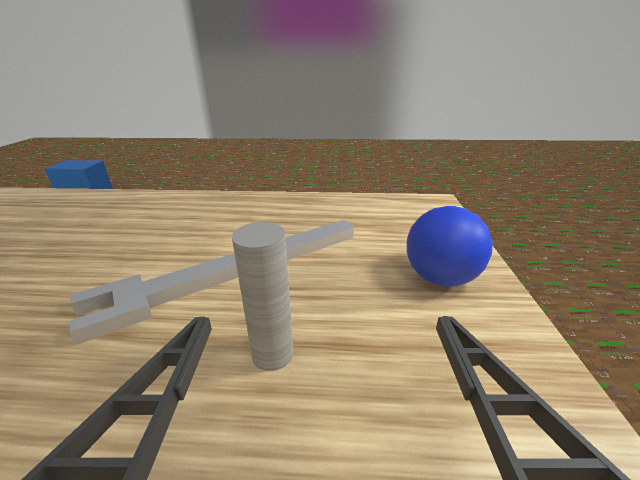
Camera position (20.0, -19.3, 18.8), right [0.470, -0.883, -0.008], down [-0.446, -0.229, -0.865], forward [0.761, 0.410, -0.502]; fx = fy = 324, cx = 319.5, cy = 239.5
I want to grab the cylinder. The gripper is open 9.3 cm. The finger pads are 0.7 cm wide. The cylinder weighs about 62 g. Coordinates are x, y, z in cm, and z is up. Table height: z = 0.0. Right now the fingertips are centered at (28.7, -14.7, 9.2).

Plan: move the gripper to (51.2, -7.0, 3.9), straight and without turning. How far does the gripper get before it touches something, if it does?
About 5.1 cm
